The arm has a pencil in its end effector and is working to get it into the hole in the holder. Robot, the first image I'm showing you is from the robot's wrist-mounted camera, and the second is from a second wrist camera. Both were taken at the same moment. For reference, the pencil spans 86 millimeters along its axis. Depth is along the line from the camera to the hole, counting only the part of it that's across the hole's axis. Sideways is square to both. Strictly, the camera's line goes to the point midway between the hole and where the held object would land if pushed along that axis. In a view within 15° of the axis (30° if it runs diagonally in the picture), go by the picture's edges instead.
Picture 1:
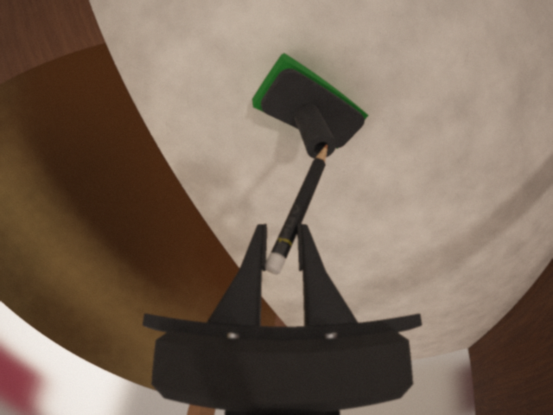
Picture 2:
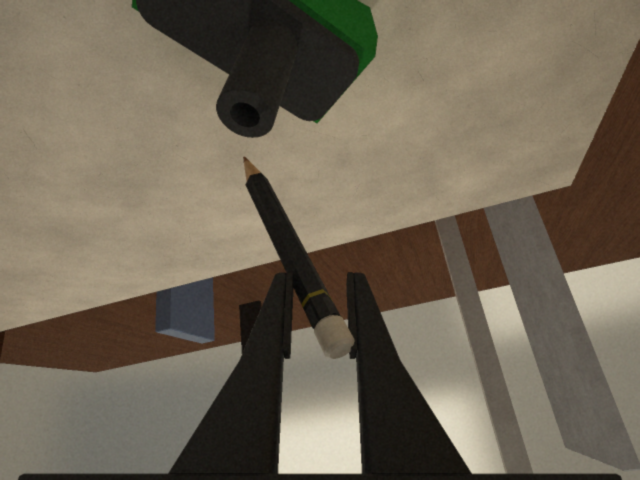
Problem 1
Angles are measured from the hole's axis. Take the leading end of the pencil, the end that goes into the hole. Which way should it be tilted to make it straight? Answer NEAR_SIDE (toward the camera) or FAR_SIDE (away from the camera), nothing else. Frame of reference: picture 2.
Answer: NEAR_SIDE
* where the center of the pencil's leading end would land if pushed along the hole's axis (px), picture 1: [322, 135]
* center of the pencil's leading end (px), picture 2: [244, 157]
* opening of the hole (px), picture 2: [245, 115]
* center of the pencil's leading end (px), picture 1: [326, 145]
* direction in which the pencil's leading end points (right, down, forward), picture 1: [0.39, -0.80, 0.46]
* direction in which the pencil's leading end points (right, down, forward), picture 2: [-0.39, -0.67, 0.63]
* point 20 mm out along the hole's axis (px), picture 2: [230, 153]
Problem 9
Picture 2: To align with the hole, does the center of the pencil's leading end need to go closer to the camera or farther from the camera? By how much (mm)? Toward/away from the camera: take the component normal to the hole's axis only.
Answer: 9.4 mm closer
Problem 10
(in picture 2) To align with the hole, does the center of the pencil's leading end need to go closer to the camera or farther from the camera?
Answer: closer
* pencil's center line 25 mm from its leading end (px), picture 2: [264, 198]
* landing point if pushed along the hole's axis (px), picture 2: [251, 138]
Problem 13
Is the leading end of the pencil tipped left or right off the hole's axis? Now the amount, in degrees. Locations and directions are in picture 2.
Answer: 25° left
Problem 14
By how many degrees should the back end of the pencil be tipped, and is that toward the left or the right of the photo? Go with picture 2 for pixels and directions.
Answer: 25°, toward the left.
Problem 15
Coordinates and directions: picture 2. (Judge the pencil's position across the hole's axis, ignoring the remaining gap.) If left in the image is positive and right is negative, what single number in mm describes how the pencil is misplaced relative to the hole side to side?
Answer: -5.0 mm
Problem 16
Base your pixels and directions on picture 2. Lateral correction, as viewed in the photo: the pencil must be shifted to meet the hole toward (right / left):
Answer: Left
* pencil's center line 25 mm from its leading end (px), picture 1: [314, 173]
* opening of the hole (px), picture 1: [321, 148]
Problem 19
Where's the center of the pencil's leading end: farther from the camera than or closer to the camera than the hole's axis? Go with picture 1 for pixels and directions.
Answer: closer
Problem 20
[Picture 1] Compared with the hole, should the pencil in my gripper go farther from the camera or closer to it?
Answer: It should go farther from the camera.
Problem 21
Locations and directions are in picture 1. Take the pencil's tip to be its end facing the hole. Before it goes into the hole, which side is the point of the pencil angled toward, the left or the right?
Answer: It's angled toward the right.
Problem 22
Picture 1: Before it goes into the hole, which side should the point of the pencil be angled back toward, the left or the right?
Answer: It should be angled back toward the left.
